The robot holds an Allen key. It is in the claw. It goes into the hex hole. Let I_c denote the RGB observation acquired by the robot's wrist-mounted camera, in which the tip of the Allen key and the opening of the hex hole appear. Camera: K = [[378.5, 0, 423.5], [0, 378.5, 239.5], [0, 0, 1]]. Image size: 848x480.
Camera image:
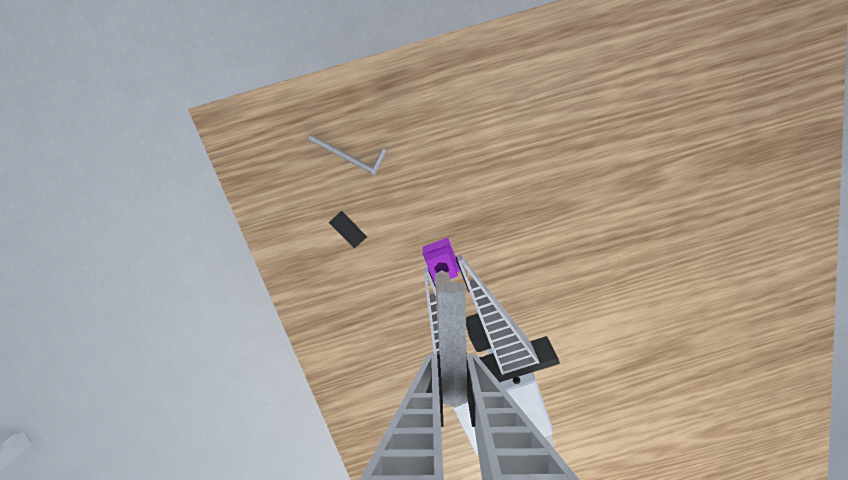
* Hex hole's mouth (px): (441, 269)
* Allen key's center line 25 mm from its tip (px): (444, 298)
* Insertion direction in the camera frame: [0.02, -0.29, 0.96]
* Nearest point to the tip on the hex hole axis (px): (443, 285)
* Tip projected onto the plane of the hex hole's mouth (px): (440, 262)
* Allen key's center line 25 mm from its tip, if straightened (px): (443, 299)
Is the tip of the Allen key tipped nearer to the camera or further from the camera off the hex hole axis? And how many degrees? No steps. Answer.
1 deg further
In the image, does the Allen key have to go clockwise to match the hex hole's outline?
No.
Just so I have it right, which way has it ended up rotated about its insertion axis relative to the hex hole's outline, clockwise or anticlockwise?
Clockwise
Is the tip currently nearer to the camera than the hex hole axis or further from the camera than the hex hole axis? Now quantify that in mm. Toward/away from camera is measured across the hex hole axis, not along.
4.2 mm nearer
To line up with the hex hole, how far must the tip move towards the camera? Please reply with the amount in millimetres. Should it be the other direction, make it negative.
-4.2
